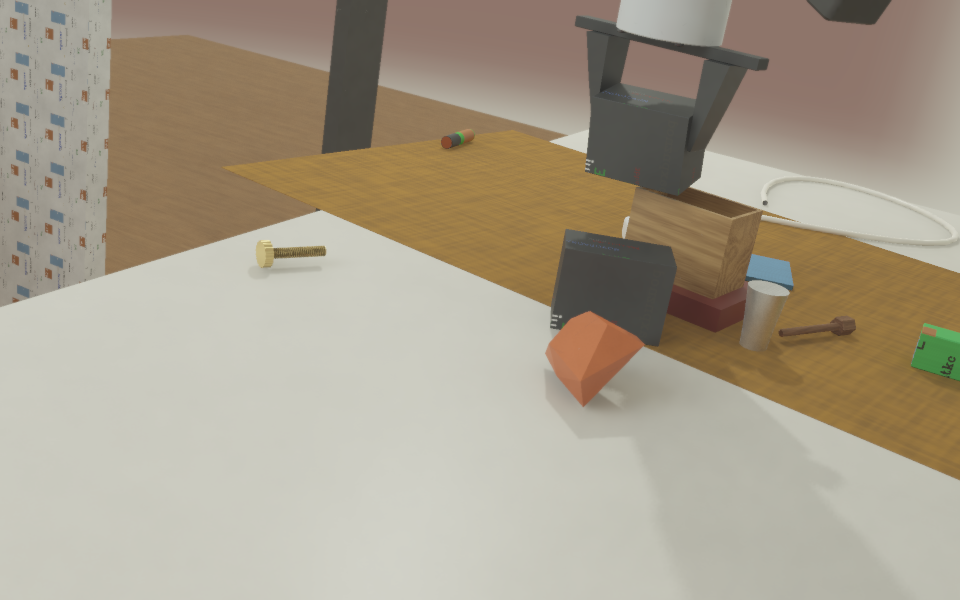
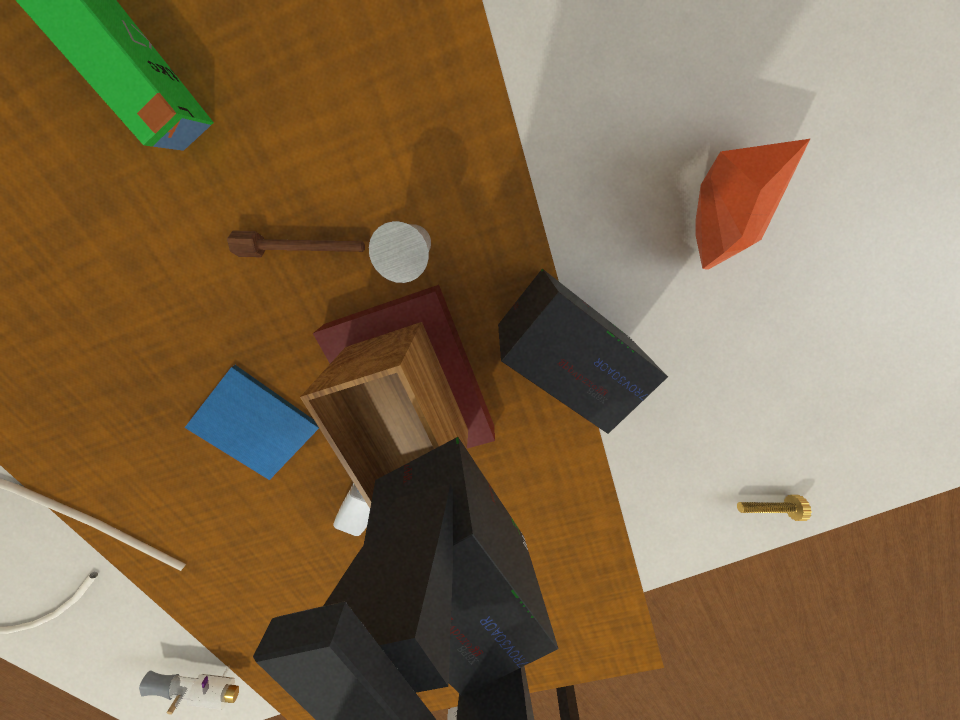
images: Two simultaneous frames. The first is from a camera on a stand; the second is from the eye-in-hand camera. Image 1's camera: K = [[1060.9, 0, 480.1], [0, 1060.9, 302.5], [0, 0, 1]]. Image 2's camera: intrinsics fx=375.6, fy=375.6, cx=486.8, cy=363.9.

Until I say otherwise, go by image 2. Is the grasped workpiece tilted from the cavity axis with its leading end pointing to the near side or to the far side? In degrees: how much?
4.9 degrees to the far side
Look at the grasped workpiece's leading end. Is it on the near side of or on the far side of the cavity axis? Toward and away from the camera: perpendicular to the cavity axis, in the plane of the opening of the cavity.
Far side
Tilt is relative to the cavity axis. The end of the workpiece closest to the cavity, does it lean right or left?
It leans left.
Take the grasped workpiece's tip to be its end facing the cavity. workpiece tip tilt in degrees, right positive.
-7.9
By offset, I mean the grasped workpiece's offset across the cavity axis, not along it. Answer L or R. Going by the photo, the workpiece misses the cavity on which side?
R
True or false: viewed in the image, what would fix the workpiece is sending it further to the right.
False
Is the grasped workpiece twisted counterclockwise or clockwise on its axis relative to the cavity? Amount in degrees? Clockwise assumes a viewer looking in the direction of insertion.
8.1 degrees counterclockwise
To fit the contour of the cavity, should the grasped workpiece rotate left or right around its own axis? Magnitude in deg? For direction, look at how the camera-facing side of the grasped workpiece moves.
8.1 degrees right
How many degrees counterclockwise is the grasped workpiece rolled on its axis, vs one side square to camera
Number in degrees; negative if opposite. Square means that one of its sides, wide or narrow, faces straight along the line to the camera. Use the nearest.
24.1
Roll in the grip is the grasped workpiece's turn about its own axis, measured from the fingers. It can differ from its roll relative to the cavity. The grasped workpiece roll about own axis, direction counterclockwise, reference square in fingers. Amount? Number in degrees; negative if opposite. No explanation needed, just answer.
8.1
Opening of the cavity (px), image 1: (699, 198)
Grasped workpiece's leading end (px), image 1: (642, 175)
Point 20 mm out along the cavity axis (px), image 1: (707, 164)
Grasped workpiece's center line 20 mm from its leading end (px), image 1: (647, 140)
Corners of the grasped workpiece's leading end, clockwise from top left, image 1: (584, 172), (610, 155), (700, 178), (677, 196)
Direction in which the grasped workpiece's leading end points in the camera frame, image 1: [-0.05, 0.88, 0.48]
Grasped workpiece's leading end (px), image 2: (454, 509)
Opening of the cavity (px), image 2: (387, 450)
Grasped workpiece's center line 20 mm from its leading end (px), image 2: (459, 553)
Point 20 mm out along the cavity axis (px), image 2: (371, 489)
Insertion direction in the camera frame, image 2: [0.00, -0.42, 0.91]
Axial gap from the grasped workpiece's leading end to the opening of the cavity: 7 mm
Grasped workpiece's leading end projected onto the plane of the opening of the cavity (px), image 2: (456, 495)
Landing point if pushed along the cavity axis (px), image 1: (640, 187)
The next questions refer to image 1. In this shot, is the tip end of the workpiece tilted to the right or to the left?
It's tilted to the right.
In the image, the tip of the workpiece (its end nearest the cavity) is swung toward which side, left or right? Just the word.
right
